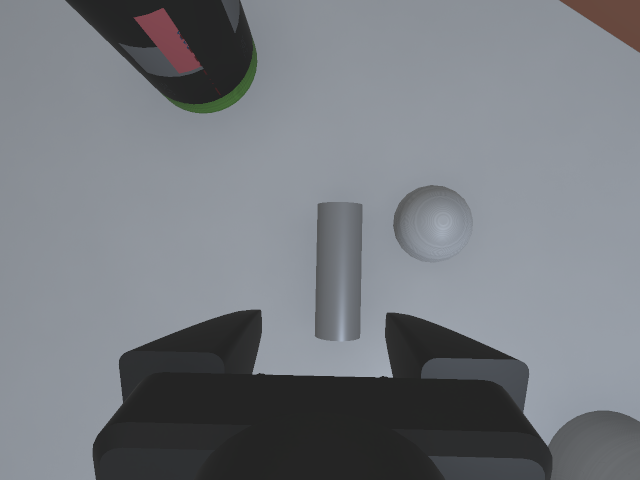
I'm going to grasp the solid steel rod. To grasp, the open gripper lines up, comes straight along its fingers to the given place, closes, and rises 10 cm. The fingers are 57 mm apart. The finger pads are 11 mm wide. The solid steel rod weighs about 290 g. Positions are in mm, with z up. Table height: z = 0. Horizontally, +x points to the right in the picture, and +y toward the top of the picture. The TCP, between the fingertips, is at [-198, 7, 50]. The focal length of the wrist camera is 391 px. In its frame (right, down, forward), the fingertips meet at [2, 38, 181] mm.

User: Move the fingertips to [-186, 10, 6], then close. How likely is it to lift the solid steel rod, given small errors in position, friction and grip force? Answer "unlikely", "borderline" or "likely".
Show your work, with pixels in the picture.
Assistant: Open fingertips: [295, 303] and [395, 305]
Their height above the table: 6 mm
Way in: clear.
The fingers overlap it by 21 mm from their tips.
Width at the pads: 25 mm
Once gripped, the pads press on it head-on.
Weight: about 290 g
Center of mass: [338, 270]
The pads can hold that.
Answer: likely

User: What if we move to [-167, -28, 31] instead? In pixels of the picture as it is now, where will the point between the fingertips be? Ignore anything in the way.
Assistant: [385, 385]
